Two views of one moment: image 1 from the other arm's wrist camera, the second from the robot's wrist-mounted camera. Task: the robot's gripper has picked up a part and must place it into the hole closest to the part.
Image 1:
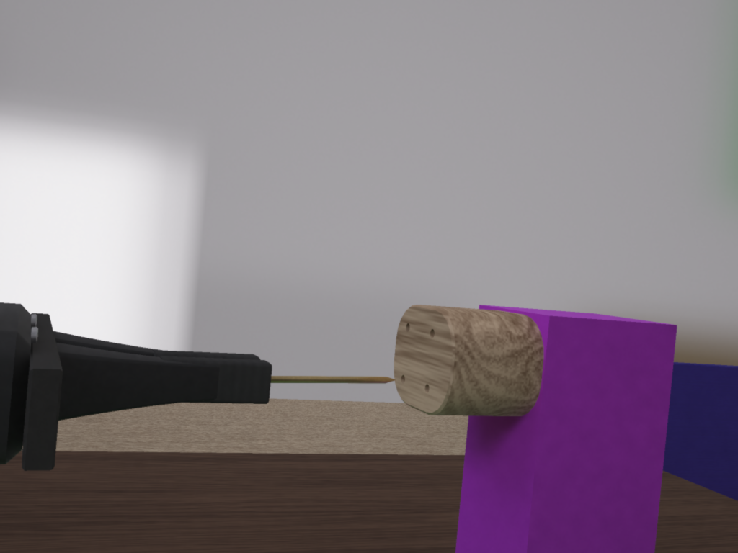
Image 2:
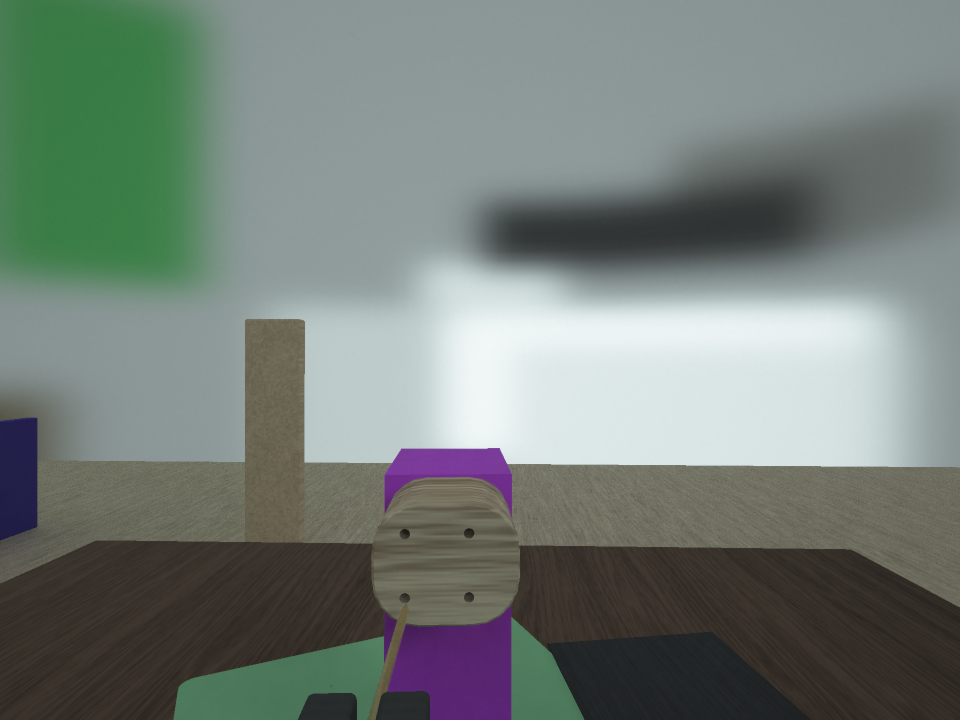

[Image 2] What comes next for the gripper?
Swing the part's tail end 2° toward the viewer, pivoting on its leading end. Shift the part 0.8 mm to the left. Then push it straight in.
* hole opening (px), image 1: [403, 379]
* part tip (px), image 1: [395, 379]
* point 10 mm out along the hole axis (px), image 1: [374, 378]
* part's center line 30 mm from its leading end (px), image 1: [303, 379]
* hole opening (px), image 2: [404, 598]
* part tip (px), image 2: [406, 604]
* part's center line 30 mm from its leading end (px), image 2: [385, 679]
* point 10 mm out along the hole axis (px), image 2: [400, 616]
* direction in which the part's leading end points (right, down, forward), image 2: [0.00, -0.03, 1.00]
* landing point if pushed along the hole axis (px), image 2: [407, 599]
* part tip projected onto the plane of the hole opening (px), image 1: [404, 380]
